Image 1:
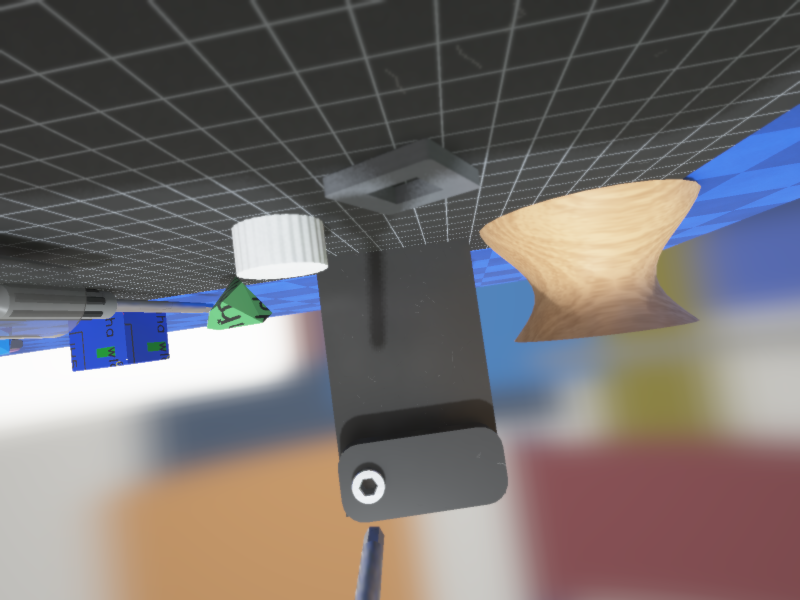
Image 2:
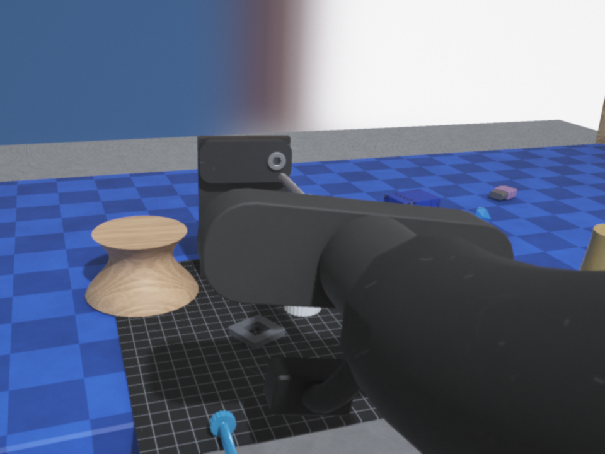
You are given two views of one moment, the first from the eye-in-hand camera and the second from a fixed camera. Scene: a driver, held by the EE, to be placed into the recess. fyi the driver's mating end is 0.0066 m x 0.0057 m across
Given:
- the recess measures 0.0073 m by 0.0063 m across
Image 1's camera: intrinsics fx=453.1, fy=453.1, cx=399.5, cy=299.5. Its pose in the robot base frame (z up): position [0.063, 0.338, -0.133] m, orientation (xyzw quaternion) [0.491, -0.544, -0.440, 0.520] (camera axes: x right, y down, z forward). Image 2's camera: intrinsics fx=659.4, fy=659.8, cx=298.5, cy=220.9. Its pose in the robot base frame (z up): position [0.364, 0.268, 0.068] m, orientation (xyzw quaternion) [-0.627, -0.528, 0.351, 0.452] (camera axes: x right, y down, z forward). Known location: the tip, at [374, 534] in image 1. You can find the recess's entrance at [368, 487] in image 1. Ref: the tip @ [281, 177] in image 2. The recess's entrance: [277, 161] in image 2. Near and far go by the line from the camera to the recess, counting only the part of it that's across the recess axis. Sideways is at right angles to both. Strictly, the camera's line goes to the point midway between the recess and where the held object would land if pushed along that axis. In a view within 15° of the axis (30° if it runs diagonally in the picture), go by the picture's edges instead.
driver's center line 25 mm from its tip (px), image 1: [369, 581]
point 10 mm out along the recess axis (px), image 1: [367, 495]
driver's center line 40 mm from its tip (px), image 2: [294, 189]
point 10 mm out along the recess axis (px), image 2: [279, 164]
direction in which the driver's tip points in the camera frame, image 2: [-0.23, -0.28, 0.93]
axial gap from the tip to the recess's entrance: 46.2 mm
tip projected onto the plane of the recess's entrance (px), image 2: [271, 160]
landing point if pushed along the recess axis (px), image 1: [378, 487]
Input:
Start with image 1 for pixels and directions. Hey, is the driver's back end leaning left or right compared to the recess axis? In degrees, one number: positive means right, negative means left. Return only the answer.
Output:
-1
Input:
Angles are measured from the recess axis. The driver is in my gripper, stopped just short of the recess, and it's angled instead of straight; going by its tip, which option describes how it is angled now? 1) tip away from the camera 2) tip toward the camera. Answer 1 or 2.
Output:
2
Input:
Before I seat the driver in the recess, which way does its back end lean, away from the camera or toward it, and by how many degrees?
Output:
Away from the camera, by 5 degrees.
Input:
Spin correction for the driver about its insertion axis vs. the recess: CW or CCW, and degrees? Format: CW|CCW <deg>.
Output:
CCW 8
